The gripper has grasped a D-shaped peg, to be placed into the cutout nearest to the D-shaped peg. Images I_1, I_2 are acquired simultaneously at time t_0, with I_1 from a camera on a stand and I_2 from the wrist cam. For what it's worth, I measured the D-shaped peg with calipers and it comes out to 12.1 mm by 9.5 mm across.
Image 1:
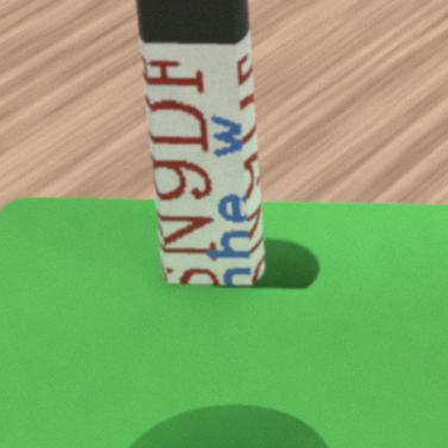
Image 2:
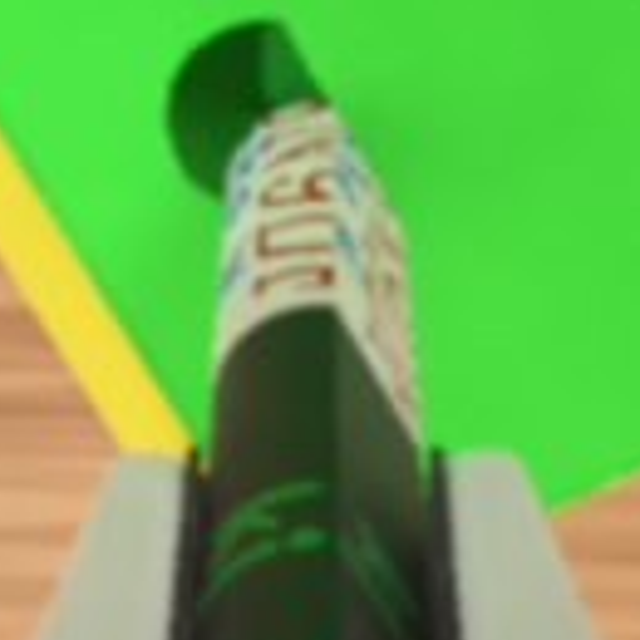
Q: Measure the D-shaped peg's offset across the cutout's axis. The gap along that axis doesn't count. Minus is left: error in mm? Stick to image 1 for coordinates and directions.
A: -5.9 mm
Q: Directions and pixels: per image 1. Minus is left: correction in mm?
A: 5.9 mm
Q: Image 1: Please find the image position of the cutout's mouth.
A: (263, 268)
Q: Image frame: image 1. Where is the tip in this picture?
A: (213, 269)
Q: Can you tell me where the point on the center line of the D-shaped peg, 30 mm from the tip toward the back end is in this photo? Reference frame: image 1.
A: (195, 44)
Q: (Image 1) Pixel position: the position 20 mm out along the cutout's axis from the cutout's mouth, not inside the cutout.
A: (254, 121)
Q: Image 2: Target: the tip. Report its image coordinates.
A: (320, 190)
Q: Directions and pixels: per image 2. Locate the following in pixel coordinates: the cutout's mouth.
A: (266, 119)
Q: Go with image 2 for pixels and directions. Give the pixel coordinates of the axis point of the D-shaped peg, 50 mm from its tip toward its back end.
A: (323, 571)
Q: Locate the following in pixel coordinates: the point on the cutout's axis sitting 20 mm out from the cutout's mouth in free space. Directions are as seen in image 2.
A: (260, 238)
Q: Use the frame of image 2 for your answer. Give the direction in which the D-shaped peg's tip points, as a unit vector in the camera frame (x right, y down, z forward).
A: [0.00, -0.45, 0.89]
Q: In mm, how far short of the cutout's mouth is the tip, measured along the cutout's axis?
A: 0.2 mm
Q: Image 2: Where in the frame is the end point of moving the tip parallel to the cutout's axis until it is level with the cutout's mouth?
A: (320, 189)
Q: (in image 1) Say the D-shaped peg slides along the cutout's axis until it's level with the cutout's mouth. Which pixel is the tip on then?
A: (213, 270)
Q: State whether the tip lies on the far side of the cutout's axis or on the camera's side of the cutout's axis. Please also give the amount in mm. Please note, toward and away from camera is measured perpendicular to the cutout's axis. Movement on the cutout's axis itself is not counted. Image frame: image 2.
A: far side, 4.7 mm
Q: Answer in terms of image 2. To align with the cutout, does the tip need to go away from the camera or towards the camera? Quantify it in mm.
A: towards, 4.7 mm
